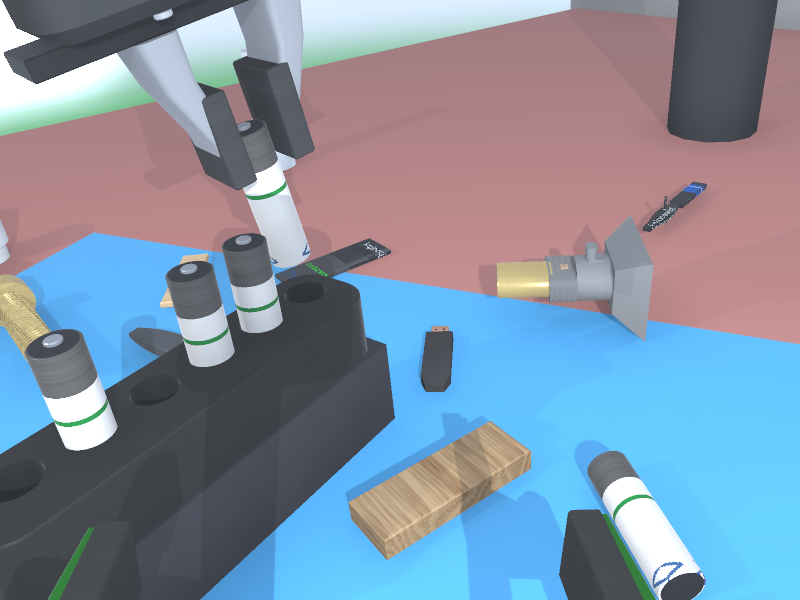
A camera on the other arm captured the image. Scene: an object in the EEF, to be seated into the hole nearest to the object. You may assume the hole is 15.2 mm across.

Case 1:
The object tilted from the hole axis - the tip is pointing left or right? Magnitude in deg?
right, 8.6°
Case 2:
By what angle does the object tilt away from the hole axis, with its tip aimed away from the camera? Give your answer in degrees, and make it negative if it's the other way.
4.0
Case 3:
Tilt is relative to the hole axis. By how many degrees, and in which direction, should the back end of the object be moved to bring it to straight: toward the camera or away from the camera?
4.0°, away from the camera
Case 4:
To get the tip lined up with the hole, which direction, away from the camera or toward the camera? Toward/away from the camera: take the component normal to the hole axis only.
toward
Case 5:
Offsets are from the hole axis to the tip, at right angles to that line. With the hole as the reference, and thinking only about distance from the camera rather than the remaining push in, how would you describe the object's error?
Further from the camera than the target
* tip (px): (291, 257)
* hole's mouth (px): (305, 292)
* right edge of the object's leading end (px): (310, 251)
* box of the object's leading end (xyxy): [272, 246, 310, 268]
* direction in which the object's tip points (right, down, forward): [0.22, 0.79, 0.58]
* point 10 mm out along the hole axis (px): (301, 268)
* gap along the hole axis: 12.0 mm
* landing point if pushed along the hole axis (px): (297, 286)
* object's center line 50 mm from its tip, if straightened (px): (266, 120)
